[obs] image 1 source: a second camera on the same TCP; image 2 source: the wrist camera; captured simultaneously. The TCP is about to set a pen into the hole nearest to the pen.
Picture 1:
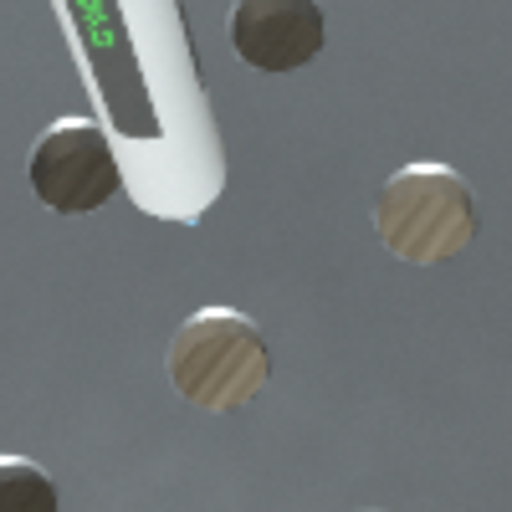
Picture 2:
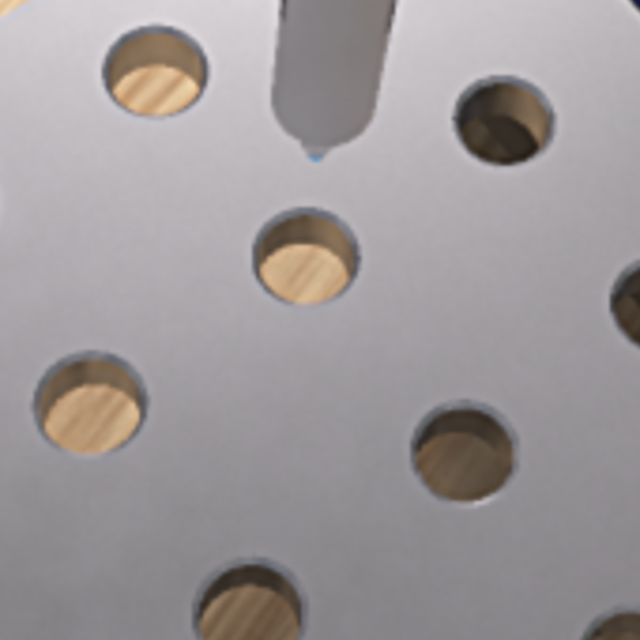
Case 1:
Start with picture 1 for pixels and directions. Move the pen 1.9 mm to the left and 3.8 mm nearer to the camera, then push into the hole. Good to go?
Not yet. Swing the pen's back end 3° nearer to the camera, pivoting on its leading end. Then make that move, and slide it straight in.
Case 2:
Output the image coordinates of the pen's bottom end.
(191, 220)
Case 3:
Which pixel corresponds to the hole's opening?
(218, 360)
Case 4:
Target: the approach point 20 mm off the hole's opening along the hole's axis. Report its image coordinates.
(198, 304)
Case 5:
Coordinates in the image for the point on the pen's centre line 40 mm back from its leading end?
(125, 22)
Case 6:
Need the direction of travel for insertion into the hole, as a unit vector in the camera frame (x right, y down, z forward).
[0.15, 0.31, 0.94]
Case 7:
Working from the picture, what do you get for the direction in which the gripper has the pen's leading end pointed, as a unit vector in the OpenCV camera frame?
[0.17, 0.35, 0.92]
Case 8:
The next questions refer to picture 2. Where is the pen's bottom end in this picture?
(315, 157)
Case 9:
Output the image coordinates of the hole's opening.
(306, 256)
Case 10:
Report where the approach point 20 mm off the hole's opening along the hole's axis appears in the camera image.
(314, 168)
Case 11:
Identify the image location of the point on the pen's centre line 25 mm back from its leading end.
(334, 27)
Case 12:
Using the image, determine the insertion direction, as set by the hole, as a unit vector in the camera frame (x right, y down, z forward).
[-0.15, 0.45, 0.88]
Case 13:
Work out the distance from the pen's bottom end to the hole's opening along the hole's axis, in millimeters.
31.3 mm
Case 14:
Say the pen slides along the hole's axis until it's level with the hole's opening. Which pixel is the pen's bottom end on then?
(301, 297)
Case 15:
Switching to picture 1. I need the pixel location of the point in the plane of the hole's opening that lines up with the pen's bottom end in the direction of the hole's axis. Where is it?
(224, 318)
